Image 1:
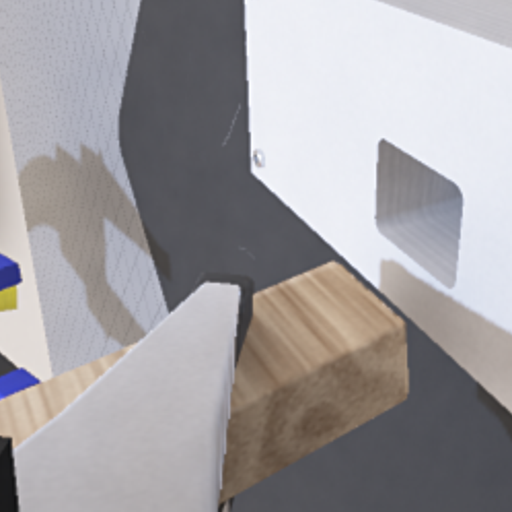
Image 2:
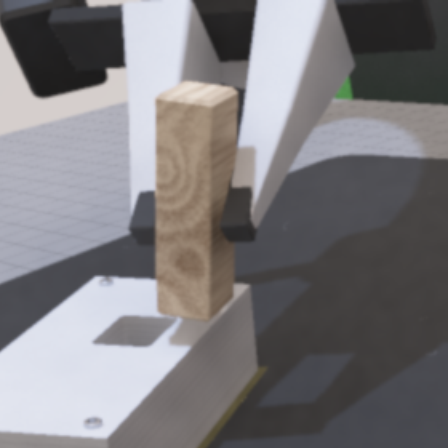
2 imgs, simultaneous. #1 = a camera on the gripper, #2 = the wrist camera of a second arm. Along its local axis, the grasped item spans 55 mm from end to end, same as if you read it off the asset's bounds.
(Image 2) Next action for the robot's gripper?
Tilt the grasped item's rear end 6.0° left, pivoting on its leading end. Move the grasped item 15.7 mm left and 5.8 mm away from the camera. Then slide it straight in.
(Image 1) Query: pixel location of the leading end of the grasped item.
x=373, y=325
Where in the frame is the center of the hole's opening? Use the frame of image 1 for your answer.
x=414, y=210
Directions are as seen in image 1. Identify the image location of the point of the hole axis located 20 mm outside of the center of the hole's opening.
x=288, y=245
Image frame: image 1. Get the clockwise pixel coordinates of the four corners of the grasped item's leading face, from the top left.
x=341, y=265, x=405, y=322, x=408, y=389, x=346, y=327
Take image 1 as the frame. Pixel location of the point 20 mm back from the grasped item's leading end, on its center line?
x=248, y=385
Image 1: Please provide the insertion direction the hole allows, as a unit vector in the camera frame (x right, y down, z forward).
[0.83, -0.19, 0.52]
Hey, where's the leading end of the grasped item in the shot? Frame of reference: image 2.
x=195, y=307
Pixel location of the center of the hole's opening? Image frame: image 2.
x=135, y=330
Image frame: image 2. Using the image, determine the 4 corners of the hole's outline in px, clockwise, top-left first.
x=88, y=344, x=122, y=314, x=179, y=317, x=149, y=347
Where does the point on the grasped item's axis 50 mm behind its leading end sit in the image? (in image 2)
x=197, y=111
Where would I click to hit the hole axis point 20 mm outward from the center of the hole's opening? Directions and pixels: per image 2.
x=125, y=256
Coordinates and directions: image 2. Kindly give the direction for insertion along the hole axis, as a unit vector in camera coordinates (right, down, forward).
[0.00, 0.90, 0.44]
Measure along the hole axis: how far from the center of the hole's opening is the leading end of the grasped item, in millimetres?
6.9 mm
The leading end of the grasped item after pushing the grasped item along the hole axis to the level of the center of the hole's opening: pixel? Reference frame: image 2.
x=198, y=332
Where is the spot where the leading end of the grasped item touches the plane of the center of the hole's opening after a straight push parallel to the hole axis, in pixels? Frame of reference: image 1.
x=412, y=311
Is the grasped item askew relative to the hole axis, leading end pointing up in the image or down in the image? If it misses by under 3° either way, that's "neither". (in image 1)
up
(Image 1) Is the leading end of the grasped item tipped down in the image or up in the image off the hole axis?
up
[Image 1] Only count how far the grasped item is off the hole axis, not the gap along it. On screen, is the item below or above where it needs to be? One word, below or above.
below
